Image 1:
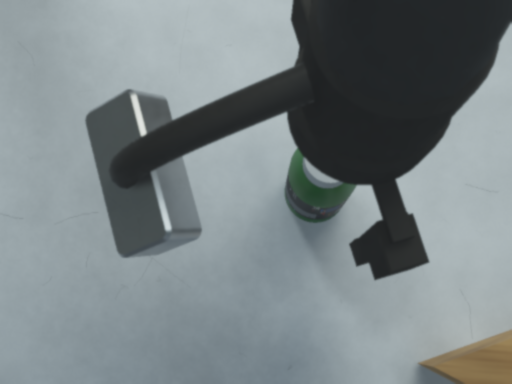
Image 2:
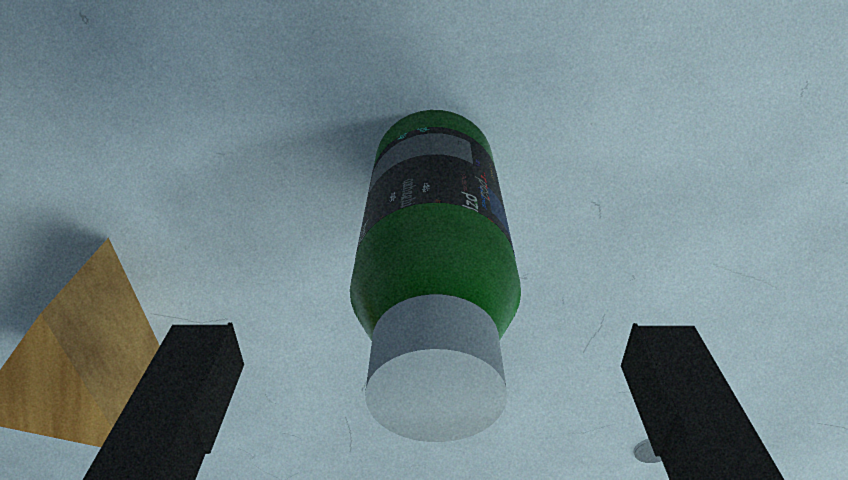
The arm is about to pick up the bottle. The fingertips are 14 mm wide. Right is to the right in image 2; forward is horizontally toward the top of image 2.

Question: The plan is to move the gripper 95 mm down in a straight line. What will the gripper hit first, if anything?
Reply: The bottle
